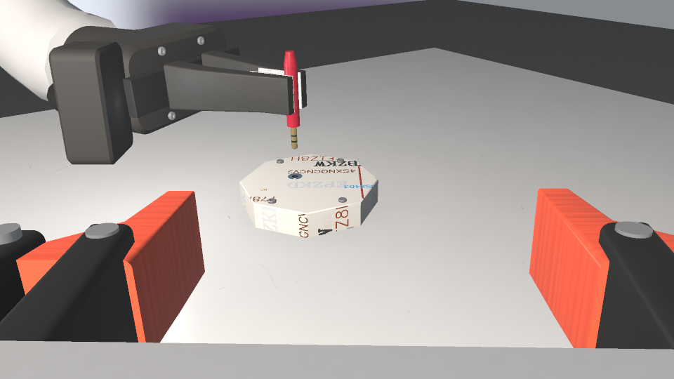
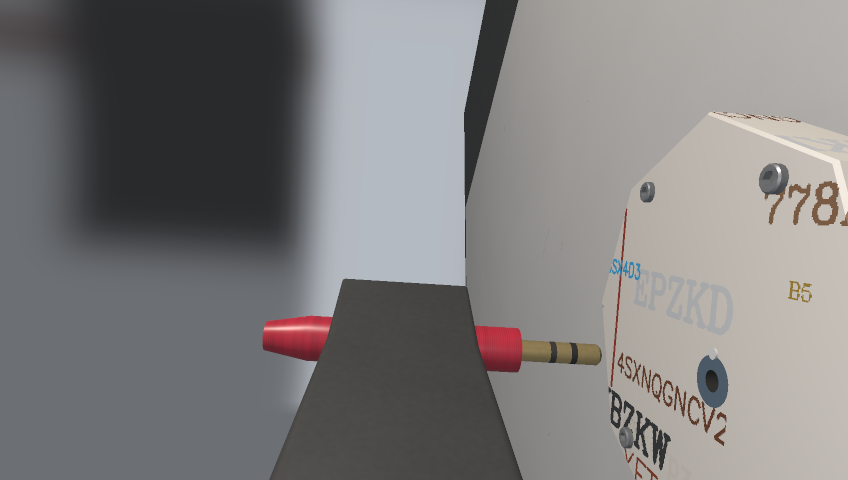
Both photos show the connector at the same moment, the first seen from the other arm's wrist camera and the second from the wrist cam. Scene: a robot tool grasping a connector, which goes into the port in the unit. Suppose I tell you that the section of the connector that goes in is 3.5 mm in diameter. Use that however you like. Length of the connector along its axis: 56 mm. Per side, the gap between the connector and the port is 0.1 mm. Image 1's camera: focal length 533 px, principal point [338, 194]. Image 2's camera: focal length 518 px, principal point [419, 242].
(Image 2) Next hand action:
Shift the connector 3 mm down in the image. Then push it straight in.
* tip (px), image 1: [294, 148]
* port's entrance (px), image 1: [295, 176]
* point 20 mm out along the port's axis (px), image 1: [293, 145]
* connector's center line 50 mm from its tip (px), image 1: [290, 62]
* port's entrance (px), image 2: [711, 381]
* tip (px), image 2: [598, 354]
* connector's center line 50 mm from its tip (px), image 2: [301, 337]
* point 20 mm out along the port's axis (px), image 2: [595, 374]
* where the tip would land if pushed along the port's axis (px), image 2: [710, 361]
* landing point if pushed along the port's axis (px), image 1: [296, 178]
